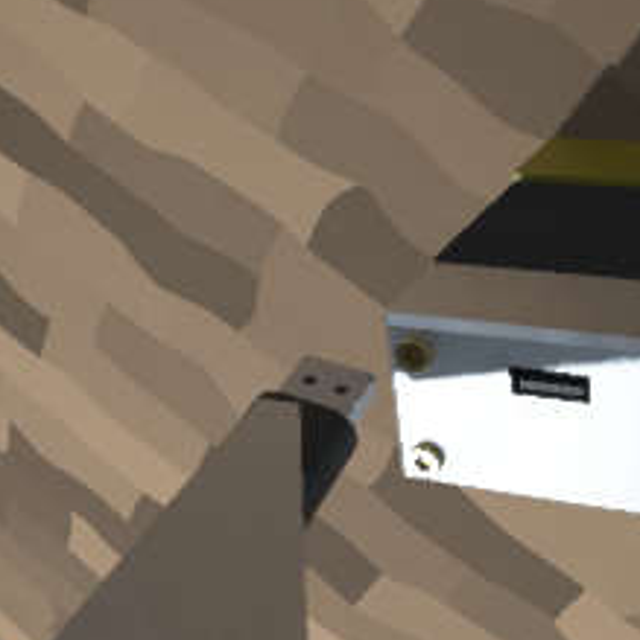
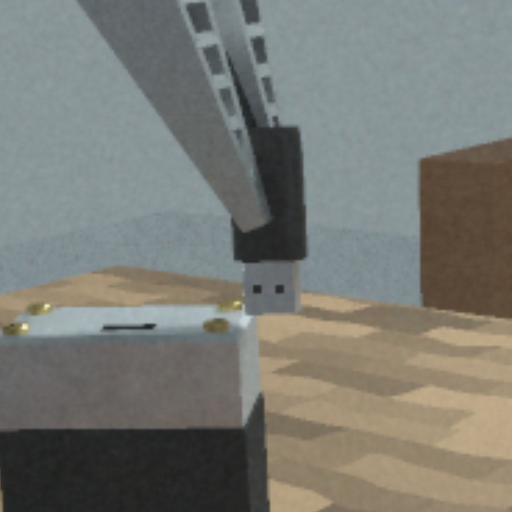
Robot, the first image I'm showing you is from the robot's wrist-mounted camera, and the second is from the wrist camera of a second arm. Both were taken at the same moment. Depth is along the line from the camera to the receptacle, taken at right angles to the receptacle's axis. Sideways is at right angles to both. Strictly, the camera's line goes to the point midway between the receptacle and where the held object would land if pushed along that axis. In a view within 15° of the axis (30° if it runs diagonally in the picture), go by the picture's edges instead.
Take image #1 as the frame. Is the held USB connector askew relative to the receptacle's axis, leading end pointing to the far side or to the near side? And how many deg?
Near side, 6°

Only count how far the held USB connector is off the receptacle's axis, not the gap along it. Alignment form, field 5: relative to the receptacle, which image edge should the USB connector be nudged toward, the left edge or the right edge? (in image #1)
Right edge

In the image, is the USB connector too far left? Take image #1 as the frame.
Yes

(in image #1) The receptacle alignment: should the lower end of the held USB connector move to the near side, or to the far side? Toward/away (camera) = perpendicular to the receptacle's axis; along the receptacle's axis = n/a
Near side

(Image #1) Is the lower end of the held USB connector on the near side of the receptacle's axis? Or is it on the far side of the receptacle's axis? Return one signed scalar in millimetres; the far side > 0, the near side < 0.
21

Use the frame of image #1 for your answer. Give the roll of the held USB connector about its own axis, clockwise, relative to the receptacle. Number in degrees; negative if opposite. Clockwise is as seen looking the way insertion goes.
13

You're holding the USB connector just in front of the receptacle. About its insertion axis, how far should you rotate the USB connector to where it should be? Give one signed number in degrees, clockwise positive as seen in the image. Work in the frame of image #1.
-13°

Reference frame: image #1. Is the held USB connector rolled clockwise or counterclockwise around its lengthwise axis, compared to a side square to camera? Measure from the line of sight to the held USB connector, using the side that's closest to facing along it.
Counterclockwise
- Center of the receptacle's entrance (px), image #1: [549, 385]
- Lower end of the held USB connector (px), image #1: [341, 374]
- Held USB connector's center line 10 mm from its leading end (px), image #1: [313, 413]
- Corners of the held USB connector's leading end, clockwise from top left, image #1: [306, 352], [377, 374], [376, 396], [306, 374]
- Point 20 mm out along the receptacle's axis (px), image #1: [504, 458]
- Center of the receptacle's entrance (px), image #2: [128, 327]
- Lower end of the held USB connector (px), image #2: [273, 313]
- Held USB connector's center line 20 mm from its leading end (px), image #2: [268, 224]
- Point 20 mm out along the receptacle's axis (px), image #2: [121, 240]
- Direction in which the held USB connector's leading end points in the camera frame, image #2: [0.05, 0.98, 0.19]
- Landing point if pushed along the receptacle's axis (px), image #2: [273, 323]
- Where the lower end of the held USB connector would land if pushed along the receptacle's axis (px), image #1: [347, 367]
